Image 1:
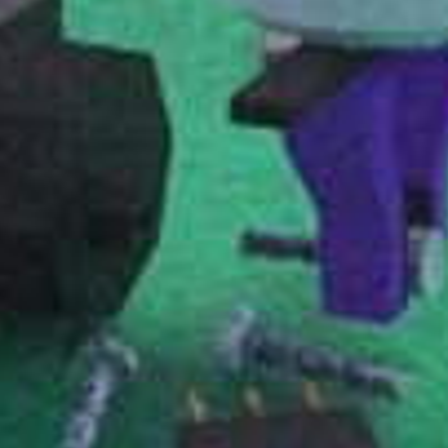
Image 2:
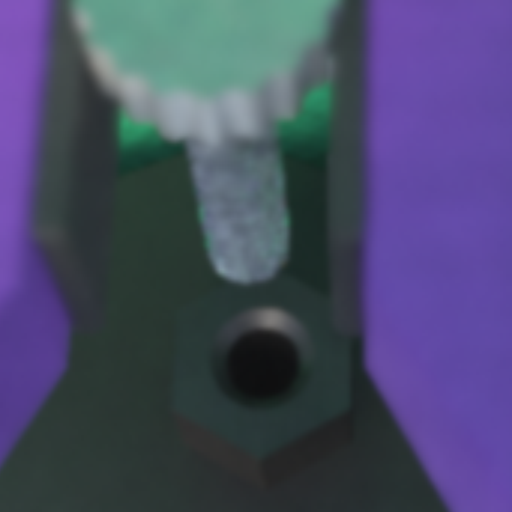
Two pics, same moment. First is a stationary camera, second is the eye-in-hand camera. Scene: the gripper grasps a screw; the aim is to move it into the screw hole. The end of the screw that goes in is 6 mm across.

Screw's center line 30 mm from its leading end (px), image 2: (222, 79)
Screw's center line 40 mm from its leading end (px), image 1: (419, 263)
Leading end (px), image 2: (249, 246)

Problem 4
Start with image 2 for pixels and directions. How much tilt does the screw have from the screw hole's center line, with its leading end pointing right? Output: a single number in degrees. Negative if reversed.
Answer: -0.1
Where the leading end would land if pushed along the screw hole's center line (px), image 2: (265, 346)
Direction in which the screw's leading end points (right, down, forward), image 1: [-0.89, -0.05, 0.46]
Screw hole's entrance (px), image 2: (262, 358)
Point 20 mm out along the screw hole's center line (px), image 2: (247, 274)

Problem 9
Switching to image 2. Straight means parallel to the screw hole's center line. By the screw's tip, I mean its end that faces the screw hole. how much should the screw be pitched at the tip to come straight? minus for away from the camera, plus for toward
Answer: +2.2°
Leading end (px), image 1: (244, 242)
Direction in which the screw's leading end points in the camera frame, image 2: [-0.01, 0.46, 0.89]
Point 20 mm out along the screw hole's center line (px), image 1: (231, 234)
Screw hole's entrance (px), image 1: (147, 221)
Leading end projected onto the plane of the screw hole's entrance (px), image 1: (146, 226)
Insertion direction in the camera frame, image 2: [0.00, 0.50, 0.87]

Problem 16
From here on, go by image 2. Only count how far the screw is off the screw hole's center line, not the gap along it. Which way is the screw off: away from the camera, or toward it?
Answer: away

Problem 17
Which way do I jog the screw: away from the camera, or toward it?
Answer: toward

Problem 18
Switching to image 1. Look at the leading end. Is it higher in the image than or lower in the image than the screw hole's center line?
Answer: Lower

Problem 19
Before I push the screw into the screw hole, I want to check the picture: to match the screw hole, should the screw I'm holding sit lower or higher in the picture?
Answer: higher
